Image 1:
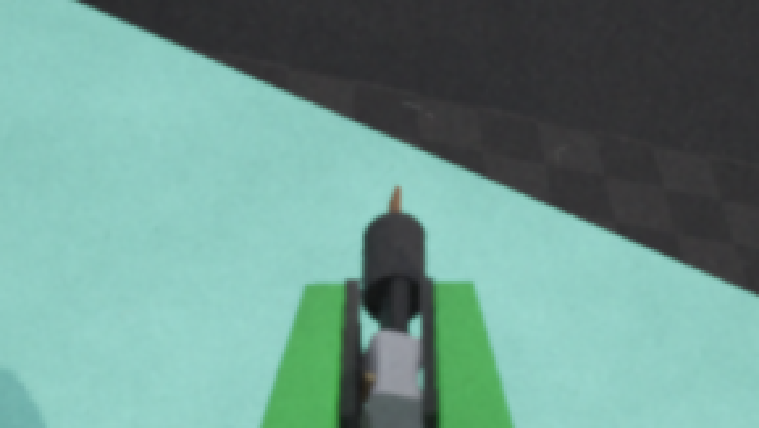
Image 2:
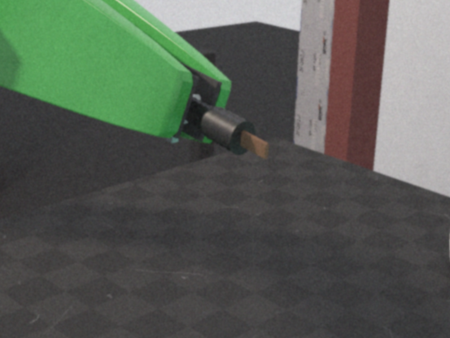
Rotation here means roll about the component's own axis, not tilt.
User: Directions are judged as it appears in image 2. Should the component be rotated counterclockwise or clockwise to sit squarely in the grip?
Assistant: clockwise
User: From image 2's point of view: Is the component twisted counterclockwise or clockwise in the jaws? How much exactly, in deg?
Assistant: 18° counterclockwise
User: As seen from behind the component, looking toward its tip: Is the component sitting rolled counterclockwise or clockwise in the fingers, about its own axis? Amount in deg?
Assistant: 18° clockwise
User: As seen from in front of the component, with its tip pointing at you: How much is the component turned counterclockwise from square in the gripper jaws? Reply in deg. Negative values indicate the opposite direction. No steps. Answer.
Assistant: 18
